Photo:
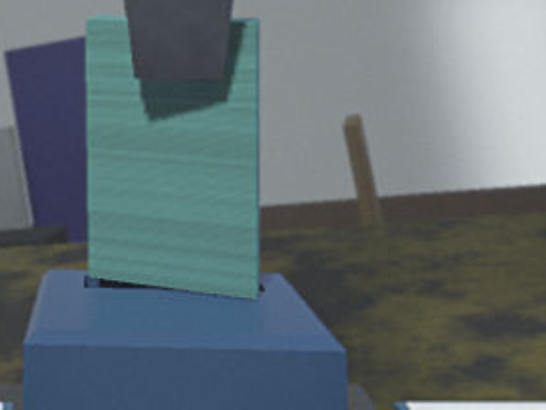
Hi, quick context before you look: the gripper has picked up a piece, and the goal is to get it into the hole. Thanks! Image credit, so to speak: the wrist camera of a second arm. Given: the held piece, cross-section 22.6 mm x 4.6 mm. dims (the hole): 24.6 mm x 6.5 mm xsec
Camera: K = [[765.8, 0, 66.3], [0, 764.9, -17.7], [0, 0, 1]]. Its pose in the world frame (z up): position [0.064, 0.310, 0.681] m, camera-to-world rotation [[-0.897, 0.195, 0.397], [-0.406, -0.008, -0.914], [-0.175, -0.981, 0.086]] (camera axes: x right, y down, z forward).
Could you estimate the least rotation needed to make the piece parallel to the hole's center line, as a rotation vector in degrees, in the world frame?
[9, 3, 2]

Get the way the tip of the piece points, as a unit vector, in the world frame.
[0.20, -0.07, -0.98]

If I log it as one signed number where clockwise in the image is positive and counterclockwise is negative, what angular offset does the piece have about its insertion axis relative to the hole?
16°

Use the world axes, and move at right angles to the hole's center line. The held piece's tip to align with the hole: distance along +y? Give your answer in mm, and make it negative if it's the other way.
-2

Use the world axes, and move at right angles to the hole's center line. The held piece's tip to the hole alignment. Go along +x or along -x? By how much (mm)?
+x, 1 mm

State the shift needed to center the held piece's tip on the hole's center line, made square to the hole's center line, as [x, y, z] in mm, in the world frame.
[0.9, -2.3, -0.1]

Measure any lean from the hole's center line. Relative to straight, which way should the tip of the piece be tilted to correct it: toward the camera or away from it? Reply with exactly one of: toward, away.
toward

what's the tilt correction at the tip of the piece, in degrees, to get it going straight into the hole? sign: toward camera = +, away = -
+9°

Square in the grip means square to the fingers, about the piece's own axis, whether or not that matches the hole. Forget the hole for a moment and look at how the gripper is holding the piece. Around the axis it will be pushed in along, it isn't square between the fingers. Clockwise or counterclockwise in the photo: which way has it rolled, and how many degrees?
clockwise, 16 degrees

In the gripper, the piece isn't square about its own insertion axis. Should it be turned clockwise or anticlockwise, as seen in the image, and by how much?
anticlockwise, 16°
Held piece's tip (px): [173, 281]
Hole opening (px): [172, 282]
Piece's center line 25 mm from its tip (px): [171, 100]
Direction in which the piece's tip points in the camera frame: [0.02, 1.00, 0.06]
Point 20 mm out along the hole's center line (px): [170, 137]
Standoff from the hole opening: 1 mm
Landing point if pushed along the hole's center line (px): [173, 287]
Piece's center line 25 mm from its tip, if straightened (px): [171, 96]
